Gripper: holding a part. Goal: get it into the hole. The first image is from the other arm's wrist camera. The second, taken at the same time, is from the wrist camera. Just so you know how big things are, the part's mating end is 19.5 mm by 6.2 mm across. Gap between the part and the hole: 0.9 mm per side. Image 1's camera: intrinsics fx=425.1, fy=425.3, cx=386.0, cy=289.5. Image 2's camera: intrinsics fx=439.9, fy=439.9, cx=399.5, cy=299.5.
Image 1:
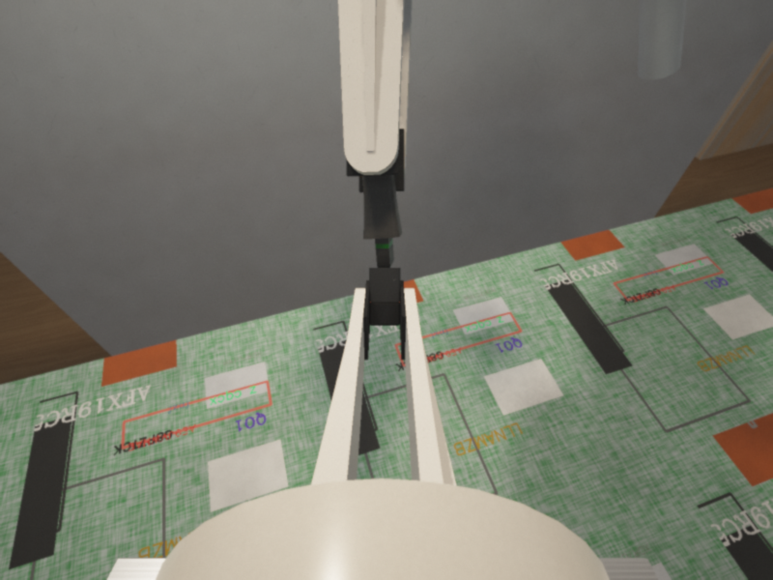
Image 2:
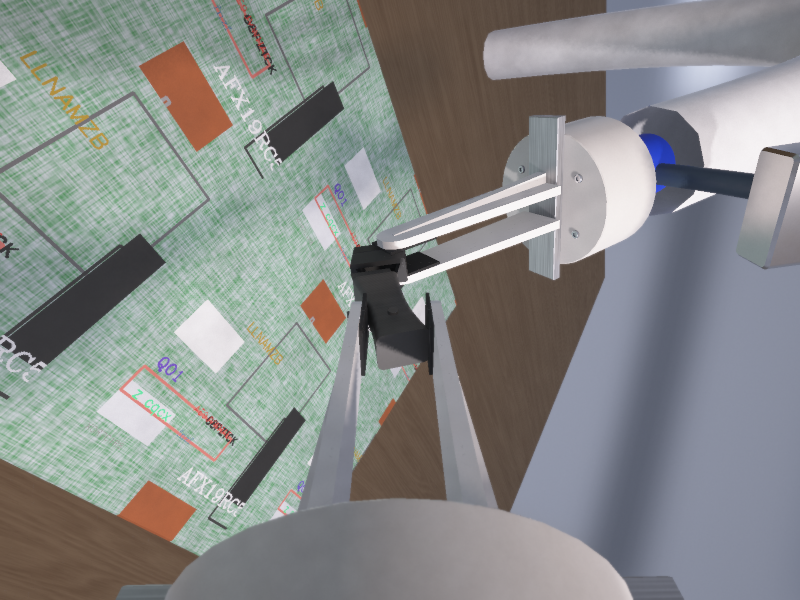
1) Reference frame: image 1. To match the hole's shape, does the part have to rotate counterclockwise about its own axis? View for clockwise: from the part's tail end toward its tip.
Yes
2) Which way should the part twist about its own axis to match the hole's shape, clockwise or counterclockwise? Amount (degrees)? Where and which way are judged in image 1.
6 degrees counterclockwise
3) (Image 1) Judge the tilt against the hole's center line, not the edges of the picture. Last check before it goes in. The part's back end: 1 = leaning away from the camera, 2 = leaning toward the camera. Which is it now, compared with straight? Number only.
2
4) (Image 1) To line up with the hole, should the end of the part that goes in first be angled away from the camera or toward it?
toward
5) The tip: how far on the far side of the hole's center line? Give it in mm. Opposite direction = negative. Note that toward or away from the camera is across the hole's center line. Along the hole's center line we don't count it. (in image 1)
4
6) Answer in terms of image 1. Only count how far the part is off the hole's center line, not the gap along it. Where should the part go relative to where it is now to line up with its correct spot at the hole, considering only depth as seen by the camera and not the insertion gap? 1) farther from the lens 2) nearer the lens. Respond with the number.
2
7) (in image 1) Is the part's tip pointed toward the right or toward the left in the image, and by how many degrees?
Toward the right, 4°
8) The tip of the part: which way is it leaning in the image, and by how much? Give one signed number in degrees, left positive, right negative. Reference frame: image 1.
-4°
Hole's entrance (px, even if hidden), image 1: (384, 269)
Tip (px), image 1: (385, 264)
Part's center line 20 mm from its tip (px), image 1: (382, 220)
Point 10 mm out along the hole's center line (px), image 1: (384, 247)
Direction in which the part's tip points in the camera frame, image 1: [0.07, 0.97, 0.23]
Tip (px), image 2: (370, 276)
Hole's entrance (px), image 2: (379, 273)
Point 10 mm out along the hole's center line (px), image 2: (378, 282)
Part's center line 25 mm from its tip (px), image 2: (382, 301)
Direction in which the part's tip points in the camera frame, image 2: [-0.27, -0.50, 0.83]
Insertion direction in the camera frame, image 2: [-0.01, -0.48, 0.88]
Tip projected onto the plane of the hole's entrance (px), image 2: (370, 273)
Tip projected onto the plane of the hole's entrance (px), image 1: (385, 270)
